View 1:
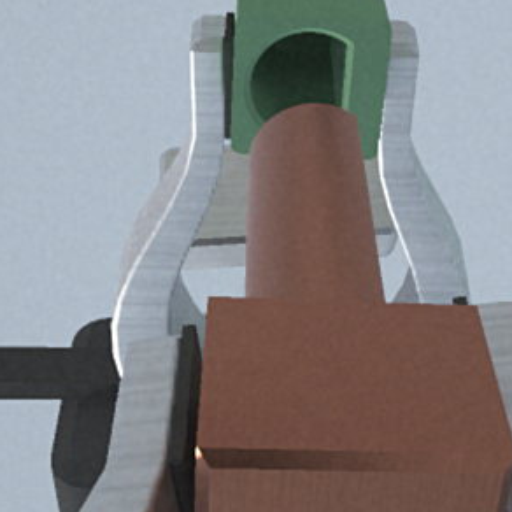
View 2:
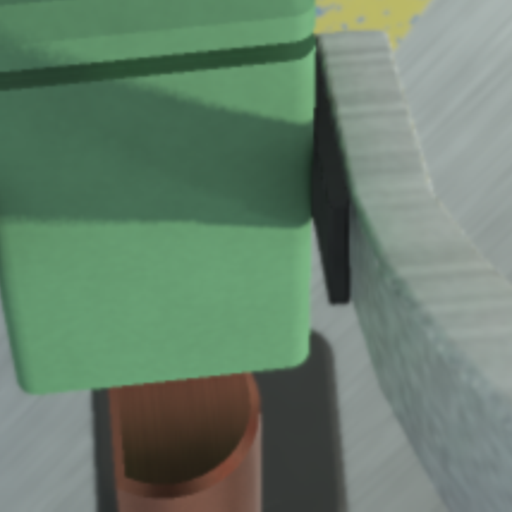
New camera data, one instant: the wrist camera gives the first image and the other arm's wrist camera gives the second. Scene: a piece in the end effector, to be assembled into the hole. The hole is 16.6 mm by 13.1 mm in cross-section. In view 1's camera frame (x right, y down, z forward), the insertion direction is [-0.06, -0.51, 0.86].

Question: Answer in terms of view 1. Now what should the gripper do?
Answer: It's lined up and straight, so push it straight in.
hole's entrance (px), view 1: [309, 89]
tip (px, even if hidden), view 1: [314, 160]
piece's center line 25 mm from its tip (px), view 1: [323, 272]
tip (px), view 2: [164, 402]
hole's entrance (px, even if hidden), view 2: [151, 257]
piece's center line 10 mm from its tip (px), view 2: [169, 462]
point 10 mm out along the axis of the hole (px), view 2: [158, 331]
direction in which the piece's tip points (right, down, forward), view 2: [-0.05, -0.76, -0.65]
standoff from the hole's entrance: 20.8 mm
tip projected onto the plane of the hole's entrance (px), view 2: [151, 257]
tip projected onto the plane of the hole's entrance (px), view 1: [309, 89]

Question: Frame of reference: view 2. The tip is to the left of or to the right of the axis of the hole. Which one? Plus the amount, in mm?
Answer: 0.0 mm

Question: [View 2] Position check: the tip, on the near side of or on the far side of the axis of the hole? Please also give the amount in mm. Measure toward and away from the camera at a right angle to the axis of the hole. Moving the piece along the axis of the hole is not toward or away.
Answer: 0.0 mm
